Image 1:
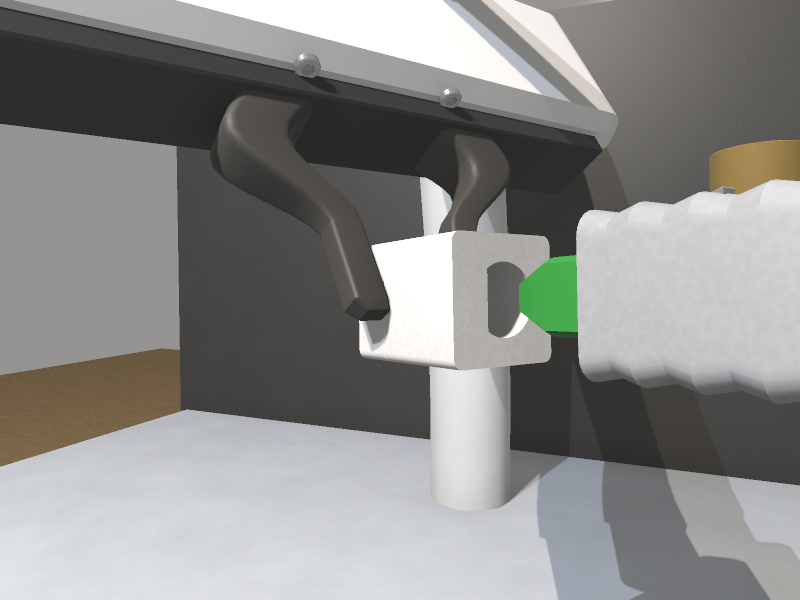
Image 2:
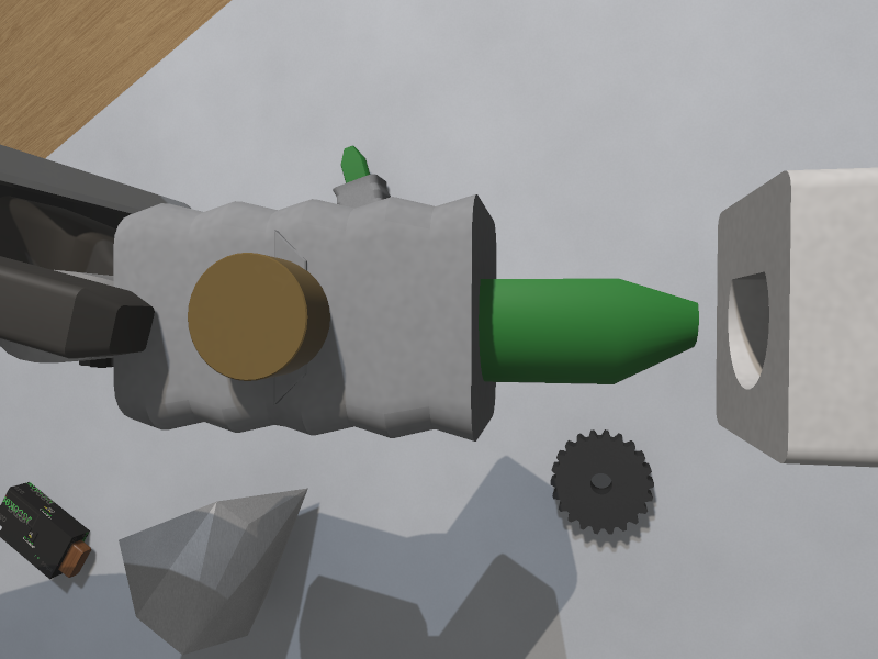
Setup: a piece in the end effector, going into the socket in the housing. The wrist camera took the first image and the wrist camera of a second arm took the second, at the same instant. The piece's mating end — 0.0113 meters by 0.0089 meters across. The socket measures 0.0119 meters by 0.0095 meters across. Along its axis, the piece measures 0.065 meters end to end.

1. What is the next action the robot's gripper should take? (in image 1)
It's lined up and straight, so slide it straight in.
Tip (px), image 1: (525, 297)
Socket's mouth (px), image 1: (504, 299)
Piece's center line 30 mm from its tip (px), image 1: (729, 293)
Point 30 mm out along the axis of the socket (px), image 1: (690, 296)
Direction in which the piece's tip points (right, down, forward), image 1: [-0.56, 0.01, 0.83]
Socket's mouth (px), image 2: (746, 318)
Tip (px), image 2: (693, 319)
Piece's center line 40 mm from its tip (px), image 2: (251, 317)
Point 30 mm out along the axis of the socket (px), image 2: (398, 316)
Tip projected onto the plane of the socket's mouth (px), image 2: (747, 319)
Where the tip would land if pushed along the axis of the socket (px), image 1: (505, 298)
